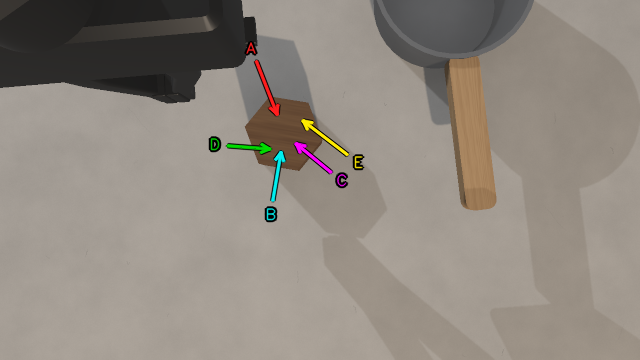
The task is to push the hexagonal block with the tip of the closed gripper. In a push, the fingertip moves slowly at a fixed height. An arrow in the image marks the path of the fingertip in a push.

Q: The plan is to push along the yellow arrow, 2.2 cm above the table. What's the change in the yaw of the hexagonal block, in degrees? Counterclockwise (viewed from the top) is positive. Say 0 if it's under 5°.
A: 40
